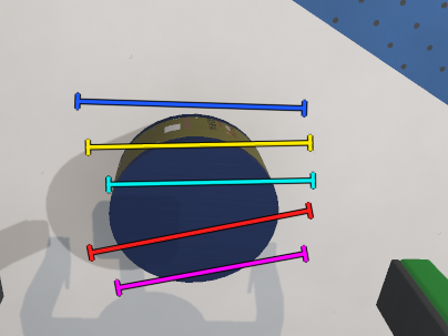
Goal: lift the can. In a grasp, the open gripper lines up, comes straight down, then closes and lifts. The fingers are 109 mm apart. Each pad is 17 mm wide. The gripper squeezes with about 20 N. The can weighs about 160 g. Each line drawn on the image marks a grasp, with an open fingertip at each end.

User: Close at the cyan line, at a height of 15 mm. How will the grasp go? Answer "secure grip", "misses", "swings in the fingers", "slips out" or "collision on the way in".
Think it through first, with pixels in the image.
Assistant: Open fingertips: (108, 184) and (313, 180)
Way in: clear.
The fingers overlap it by 20 mm from their tips.
Width at the pads: 84 mm
Once gripped, the pads press on it head-on.
Weight: about 160 g
Center of mass: (191, 199), 9 mm horizontally from the middle of where it's gripped
The pads can hold that.
Answer: secure grip
